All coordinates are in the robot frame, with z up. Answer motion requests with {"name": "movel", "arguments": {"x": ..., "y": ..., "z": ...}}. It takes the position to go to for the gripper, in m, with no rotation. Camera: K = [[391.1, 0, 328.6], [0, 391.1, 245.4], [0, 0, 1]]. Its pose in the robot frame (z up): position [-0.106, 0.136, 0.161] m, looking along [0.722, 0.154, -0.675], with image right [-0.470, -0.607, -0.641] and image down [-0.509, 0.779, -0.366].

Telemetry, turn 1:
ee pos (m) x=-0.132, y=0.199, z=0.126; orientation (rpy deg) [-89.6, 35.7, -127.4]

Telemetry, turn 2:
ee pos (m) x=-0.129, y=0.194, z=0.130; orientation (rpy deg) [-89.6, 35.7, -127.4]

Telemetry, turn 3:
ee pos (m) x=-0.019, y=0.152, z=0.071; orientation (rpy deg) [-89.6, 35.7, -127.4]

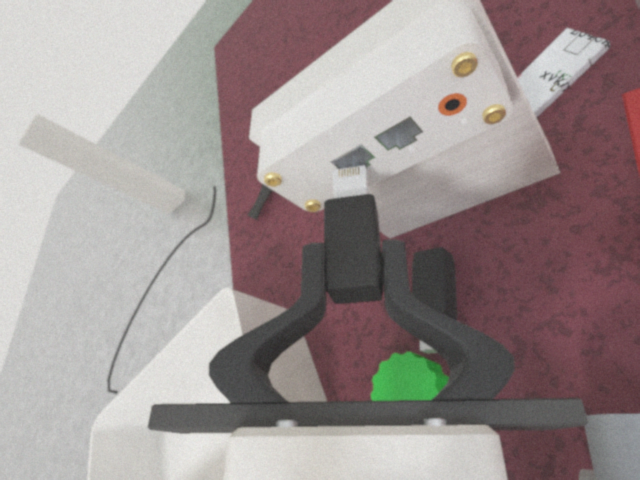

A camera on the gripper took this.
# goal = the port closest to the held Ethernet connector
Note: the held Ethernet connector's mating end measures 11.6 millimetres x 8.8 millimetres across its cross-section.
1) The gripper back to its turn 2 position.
{"name": "movel", "arguments": {"x": -0.129, "y": 0.194, "z": 0.130}}
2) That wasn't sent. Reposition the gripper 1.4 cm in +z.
{"name": "movel", "arguments": {"x": -0.019, "y": 0.152, "z": 0.085}}
